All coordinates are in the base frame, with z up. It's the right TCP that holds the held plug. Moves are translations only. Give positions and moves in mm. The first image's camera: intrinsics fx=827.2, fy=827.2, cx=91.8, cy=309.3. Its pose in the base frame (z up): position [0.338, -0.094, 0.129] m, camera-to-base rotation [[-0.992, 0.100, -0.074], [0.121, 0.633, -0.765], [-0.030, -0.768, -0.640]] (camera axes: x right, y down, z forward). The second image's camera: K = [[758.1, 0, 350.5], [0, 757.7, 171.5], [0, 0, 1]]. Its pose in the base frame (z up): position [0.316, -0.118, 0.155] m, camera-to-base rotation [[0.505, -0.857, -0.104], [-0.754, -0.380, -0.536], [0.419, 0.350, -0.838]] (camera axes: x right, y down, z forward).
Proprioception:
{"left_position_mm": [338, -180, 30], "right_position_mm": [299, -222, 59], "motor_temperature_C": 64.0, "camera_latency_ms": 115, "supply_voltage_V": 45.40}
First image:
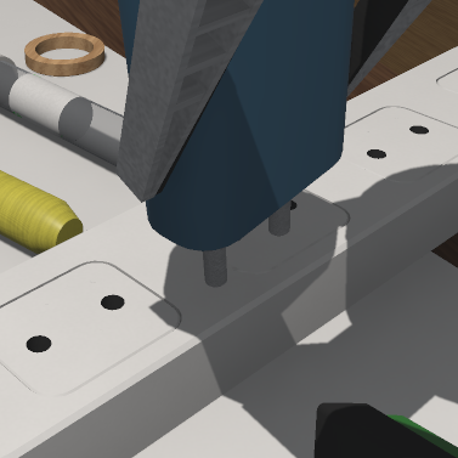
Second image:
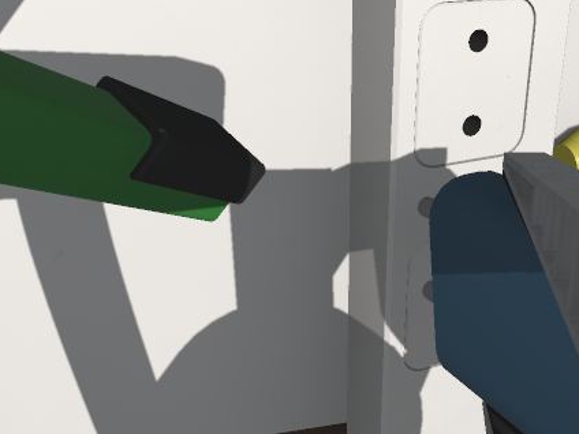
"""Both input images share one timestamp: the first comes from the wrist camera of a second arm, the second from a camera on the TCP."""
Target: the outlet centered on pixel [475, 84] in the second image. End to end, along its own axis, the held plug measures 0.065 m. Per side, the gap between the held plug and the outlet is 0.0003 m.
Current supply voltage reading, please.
45.40 V
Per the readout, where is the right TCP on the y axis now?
-222 mm
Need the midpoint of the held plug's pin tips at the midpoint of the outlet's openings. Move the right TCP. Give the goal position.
[335, -217, 51]
